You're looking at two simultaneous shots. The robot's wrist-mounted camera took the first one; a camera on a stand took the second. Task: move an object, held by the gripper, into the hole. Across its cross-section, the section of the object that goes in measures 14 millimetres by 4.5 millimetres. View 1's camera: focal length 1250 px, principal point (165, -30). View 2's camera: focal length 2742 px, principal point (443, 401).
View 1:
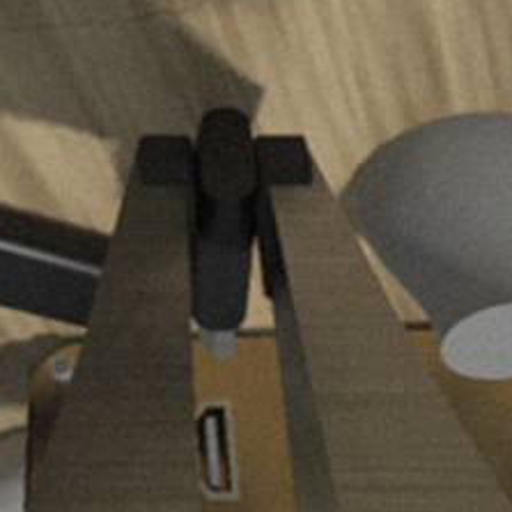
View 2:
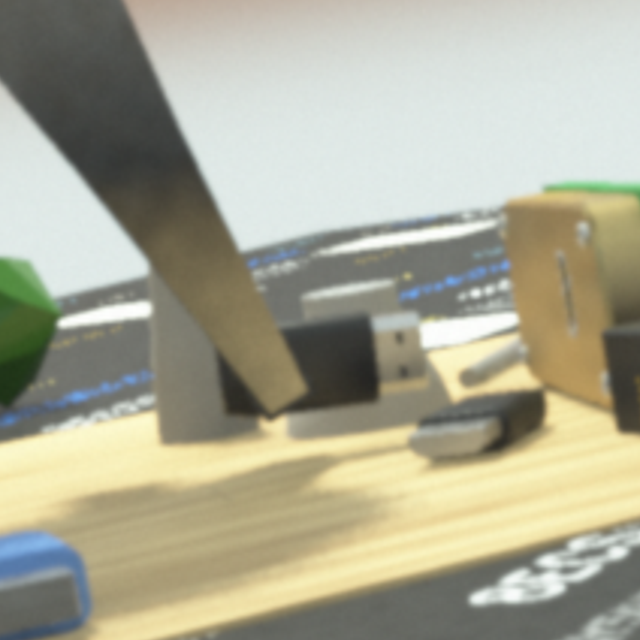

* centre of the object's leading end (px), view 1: (214, 313)
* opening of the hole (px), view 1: (213, 448)
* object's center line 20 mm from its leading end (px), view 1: (220, 233)
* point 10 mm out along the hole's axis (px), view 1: (214, 415)
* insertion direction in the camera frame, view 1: [0.00, 0.76, 0.66]
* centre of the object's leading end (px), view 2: (422, 350)
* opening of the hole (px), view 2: (567, 294)
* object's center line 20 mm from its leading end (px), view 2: (315, 364)
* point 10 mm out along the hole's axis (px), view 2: (515, 303)
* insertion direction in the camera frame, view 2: [0.97, -0.18, 0.16]
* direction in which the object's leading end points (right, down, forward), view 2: [0.98, -0.13, 0.15]
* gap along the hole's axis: 28.8 mm
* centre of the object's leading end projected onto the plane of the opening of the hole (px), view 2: (572, 323)
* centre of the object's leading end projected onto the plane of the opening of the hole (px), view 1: (210, 416)
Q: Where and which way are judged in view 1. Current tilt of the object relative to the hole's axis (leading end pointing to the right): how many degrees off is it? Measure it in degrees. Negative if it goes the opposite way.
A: -1
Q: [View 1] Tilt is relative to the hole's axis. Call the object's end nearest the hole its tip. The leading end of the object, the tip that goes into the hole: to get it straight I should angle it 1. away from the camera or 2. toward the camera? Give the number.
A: 2
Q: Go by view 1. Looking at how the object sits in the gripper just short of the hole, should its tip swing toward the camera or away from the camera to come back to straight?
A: Its tip should swing 3° toward the camera.
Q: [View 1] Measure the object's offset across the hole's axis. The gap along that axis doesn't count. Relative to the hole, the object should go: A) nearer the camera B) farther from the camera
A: A
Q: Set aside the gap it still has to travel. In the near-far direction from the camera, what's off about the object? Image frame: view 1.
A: It's too far from the camera.
